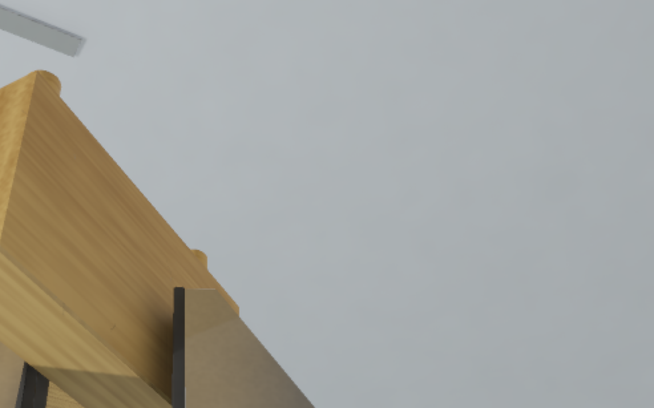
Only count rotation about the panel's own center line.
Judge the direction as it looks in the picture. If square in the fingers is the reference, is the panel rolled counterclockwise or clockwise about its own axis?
Counterclockwise

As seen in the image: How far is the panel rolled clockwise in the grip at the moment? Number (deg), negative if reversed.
-29.6
